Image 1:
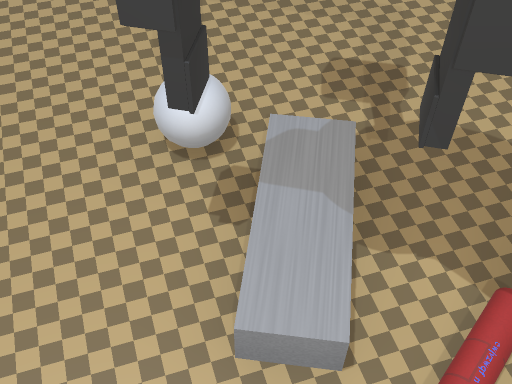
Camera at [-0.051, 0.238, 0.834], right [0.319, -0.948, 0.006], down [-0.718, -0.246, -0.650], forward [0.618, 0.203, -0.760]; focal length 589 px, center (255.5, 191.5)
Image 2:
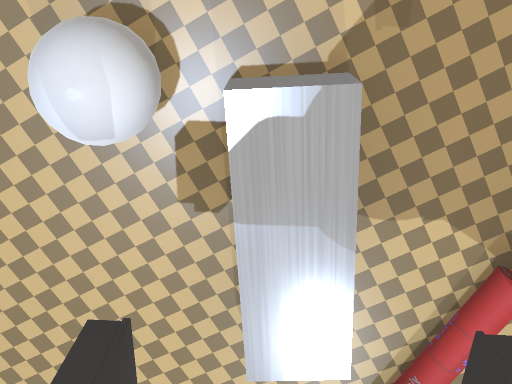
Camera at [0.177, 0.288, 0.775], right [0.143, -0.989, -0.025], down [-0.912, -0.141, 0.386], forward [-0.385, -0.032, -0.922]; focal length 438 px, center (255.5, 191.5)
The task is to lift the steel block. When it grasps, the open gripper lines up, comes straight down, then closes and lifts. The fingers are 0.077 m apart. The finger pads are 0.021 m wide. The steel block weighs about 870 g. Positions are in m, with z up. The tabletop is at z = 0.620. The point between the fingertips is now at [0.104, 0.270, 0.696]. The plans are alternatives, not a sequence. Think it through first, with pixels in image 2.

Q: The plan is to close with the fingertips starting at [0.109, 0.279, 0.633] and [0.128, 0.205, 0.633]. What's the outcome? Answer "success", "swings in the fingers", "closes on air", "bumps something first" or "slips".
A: Open fingertips: [263, 215] and [483, 197]
Their height above the table: 0.013 m
Way in: a finger hits the steel block at [261, 256].
Answer: bumps something first

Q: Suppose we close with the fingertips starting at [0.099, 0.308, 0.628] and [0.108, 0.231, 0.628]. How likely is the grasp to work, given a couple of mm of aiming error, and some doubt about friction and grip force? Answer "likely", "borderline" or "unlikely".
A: Open fingertips: [185, 223] and [389, 230]
Their height above the table: 0.008 m
Way in: clear.
The fingers overlap it by 0.016 m from their tips.
Width at the pads: 0.042 m
Once gripped, the pads press on it head-on.
Weight: about 870 g
Center of mass: [293, 238], 0.003 m horizontally from the middle of where it's gripped
The pads can hold that.
Answer: likely

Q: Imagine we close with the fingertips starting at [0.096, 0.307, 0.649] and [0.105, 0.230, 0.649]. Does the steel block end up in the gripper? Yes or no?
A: Open fingertips: [177, 259] and [407, 268]
Their height above the table: 0.029 m
Way in: clear.
Between the pads: nothing. They close 0.005 m short of it.
Answer: No

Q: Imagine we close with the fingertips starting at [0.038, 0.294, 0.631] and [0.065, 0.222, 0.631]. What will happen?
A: Open fingertips: [204, 358] and [386, 331]
Their height above the table: 0.011 m
Way in: clear.
The fingers overlap it by 0.013 m from their tips.
Width at the pads: 0.043 m
Once gripped, the pads press on it about 5° from head-on.
Weight: about 870 g
Center of mass: [293, 238], 0.051 m horizontally from the middle of where it's gripped
That's more twist than the pads can resist.
Answer: It swings in the fingers, since they grip too far from its center of mass.
